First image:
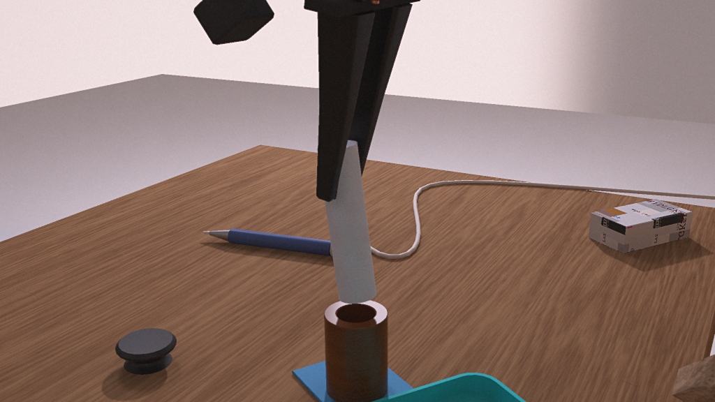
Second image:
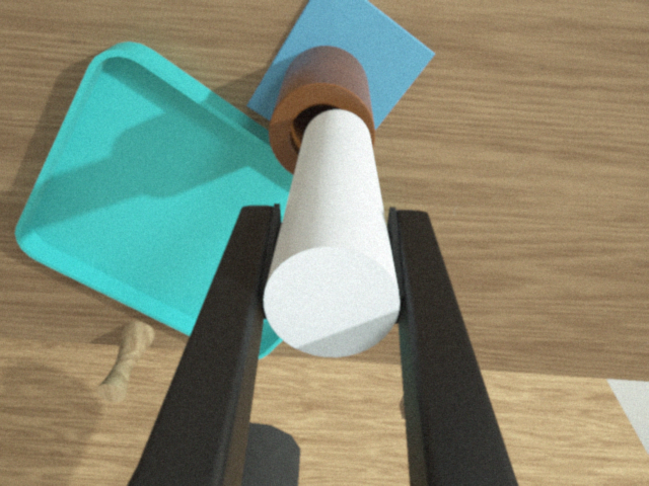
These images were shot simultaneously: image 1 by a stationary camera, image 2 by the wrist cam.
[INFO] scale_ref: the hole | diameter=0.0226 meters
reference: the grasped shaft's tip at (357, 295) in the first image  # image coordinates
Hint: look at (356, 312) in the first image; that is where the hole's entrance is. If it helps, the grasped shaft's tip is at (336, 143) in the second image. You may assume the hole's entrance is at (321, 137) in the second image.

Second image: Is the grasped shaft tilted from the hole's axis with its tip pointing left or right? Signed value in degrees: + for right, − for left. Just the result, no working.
0.6
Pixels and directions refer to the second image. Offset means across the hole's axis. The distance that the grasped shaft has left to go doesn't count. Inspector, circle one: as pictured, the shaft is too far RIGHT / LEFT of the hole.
Right
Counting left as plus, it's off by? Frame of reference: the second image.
-5.1 mm
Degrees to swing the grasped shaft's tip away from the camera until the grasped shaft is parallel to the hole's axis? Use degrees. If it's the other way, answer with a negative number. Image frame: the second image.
-7.1
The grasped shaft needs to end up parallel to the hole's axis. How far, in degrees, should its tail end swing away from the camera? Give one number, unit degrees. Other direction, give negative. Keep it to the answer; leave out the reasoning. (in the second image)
7.1
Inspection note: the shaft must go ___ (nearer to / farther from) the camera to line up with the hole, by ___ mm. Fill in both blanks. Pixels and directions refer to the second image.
Farther from, 1.5 mm
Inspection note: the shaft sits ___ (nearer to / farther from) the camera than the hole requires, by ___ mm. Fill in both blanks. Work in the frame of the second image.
Nearer to, 1.5 mm
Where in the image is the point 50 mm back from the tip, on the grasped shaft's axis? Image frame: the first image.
(346, 214)
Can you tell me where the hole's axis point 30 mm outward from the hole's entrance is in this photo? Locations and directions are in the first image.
(355, 265)
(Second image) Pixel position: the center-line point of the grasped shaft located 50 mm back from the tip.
(334, 205)
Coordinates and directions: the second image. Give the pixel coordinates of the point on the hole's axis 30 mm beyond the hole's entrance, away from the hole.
(318, 177)
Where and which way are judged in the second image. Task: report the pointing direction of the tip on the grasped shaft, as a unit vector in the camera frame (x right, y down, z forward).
[0.03, -0.48, 0.88]
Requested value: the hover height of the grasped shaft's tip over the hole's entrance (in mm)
8.4 mm
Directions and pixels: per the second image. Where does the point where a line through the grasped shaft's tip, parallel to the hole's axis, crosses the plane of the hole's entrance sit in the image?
(336, 133)
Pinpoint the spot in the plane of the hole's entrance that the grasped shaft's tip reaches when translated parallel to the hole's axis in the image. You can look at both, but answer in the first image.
(357, 308)
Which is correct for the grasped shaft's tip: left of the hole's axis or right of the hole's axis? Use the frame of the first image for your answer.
Right
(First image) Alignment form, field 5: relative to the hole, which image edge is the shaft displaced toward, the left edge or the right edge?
Right edge
